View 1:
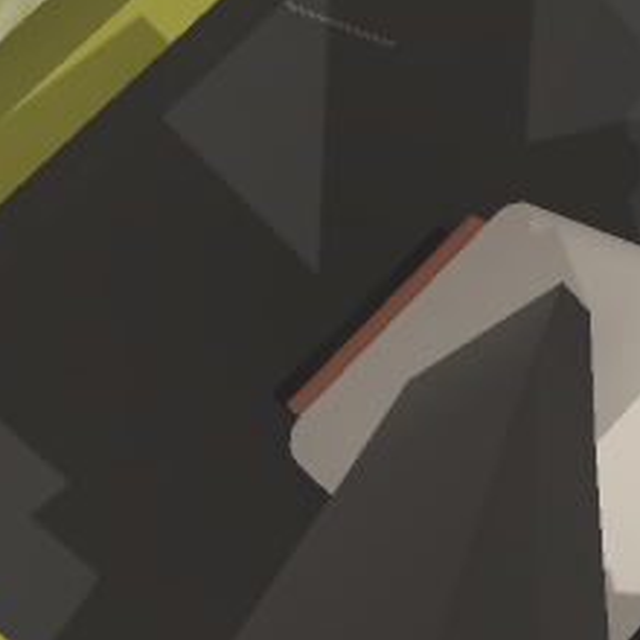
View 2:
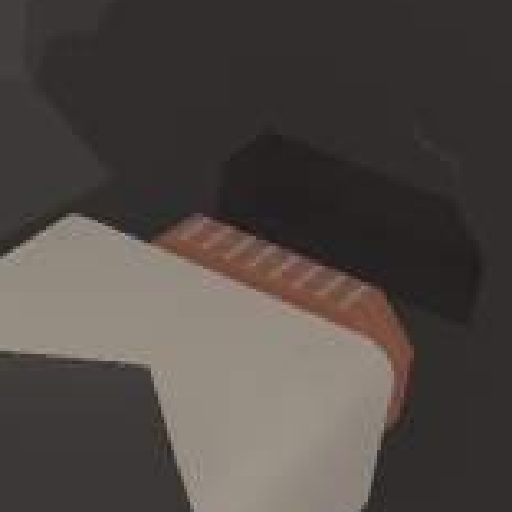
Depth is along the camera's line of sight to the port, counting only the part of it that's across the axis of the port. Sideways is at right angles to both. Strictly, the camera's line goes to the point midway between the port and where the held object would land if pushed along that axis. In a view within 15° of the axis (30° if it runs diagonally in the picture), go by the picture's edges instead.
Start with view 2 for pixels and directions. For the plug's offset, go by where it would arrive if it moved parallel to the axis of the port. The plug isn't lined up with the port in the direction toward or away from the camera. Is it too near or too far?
Too far
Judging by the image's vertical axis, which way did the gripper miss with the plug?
Down
